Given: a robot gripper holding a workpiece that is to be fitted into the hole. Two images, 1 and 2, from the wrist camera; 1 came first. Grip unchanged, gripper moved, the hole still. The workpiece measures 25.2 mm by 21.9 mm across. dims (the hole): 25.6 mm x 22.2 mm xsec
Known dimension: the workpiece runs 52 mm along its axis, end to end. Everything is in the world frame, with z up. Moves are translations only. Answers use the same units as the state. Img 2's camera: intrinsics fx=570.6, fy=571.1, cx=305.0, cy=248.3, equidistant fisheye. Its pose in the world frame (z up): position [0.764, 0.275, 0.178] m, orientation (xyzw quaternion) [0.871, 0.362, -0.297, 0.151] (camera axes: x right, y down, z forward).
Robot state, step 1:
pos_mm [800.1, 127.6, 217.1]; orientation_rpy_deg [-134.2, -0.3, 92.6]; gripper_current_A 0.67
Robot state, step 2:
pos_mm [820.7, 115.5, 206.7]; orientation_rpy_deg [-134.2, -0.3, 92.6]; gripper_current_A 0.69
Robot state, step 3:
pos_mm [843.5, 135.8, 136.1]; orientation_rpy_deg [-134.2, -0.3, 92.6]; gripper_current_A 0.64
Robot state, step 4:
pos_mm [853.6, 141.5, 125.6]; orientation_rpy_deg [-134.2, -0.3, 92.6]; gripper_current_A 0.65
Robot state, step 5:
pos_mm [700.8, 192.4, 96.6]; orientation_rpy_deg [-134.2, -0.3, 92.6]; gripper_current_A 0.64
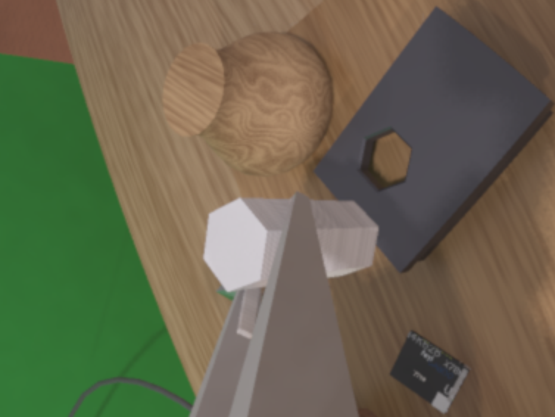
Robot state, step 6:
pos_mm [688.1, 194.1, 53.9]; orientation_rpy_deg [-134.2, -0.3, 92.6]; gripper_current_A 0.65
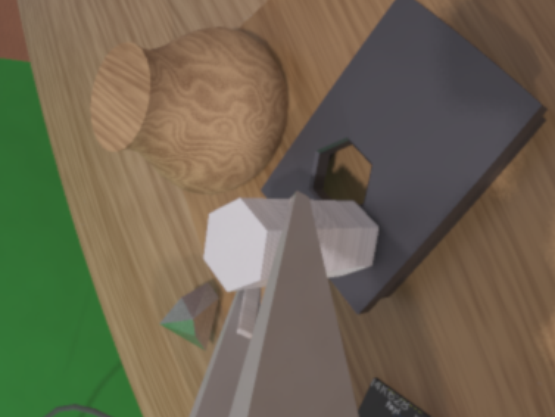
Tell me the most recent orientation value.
[-134.2, -0.3, 92.6]
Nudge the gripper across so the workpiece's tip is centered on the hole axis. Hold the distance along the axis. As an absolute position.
[670.2, 205.6, 53.9]
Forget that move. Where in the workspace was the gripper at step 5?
[700.8, 192.4, 96.6]
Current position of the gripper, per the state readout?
[688.1, 194.1, 53.9]
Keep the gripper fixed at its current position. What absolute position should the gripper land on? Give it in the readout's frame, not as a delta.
[688.1, 194.1, 53.9]
